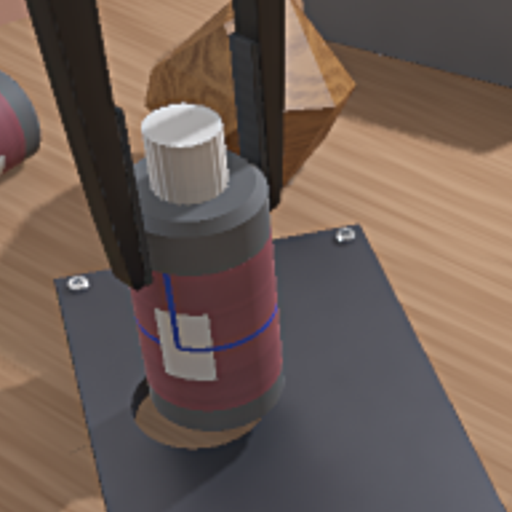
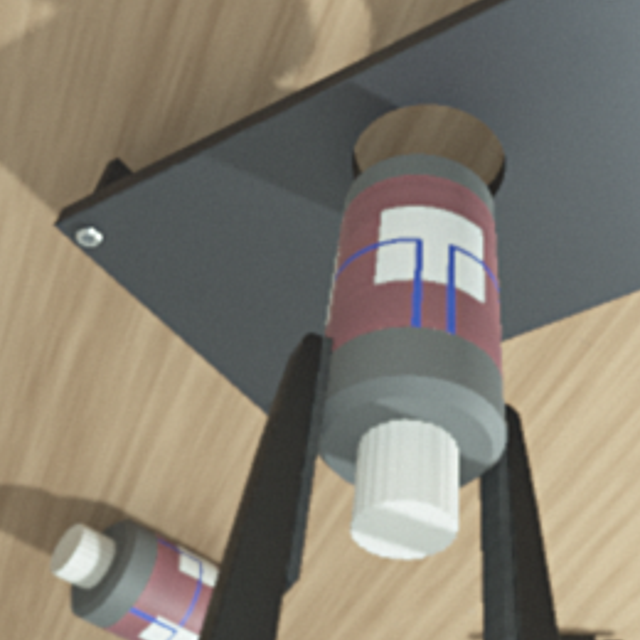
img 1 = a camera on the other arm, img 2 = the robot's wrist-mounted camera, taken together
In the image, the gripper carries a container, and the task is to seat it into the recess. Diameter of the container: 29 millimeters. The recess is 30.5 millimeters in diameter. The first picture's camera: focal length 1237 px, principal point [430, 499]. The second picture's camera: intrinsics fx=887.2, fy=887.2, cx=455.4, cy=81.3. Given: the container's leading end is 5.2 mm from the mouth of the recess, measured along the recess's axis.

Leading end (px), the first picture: [218, 391]
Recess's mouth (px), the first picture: [200, 399]
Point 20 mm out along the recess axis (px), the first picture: [189, 330]
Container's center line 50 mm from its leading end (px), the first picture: [191, 196]
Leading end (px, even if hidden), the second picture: [419, 205]
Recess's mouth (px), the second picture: [429, 167]
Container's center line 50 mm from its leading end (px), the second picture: [408, 431]
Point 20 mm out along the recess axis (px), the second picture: [426, 238]
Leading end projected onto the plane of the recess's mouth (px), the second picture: [420, 187]
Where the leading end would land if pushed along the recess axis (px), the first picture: [220, 408]

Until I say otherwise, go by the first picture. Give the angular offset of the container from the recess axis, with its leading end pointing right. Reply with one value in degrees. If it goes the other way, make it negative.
0

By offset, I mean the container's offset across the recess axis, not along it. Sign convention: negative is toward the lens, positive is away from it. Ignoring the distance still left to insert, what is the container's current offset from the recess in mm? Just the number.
-3.7

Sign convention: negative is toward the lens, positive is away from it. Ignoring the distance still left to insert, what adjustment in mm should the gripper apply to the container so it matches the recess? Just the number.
3.7
